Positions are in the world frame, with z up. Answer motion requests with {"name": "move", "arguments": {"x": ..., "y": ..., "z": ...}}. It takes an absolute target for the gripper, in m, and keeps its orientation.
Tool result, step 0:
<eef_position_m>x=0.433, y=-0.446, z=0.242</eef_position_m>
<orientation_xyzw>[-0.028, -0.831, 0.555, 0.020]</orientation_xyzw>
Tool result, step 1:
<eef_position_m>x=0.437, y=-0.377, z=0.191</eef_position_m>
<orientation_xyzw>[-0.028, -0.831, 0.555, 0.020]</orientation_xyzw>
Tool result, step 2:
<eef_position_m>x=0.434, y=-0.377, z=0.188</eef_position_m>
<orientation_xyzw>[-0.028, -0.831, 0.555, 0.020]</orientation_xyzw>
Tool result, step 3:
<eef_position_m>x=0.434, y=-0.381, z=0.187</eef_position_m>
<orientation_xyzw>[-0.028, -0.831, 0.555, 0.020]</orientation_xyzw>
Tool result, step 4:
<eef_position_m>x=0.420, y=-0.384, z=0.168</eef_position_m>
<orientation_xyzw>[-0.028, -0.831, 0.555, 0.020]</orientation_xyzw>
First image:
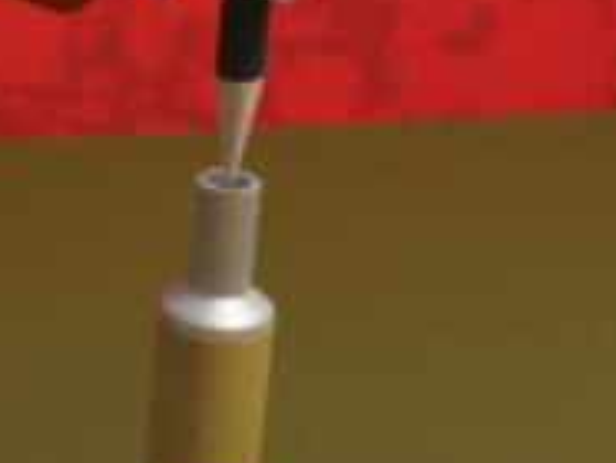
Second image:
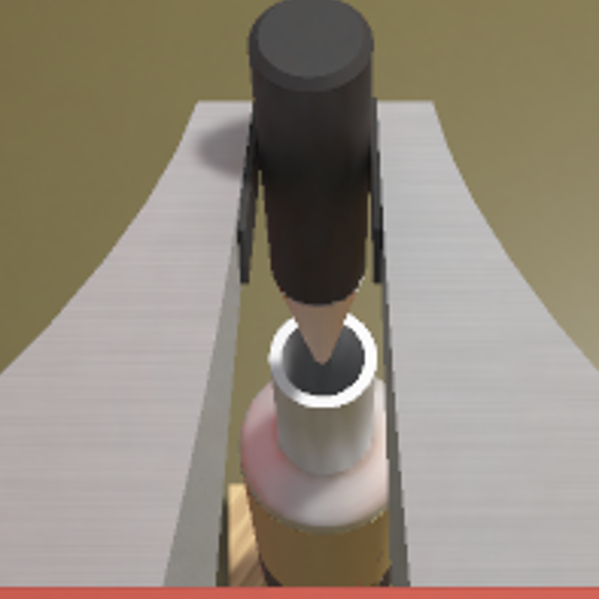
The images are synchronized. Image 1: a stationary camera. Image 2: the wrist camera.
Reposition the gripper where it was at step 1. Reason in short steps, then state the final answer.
Now at x=0.420, y=-0.384, z=0.168
Move by x=0.017, y=0.007, z=0.023
x: 0.420 + 0.017 = 0.437
y: -0.384 + 0.007 = -0.377
z: 0.168 + 0.023 = 0.191
Answer: {"name": "move", "arguments": {"x": 0.437, "y": -0.377, "z": 0.191}}

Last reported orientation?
[-0.028, -0.831, 0.555, 0.020]

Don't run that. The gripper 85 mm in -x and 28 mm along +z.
{"name": "move", "arguments": {"x": 0.335, "y": -0.384, "z": 0.196}}
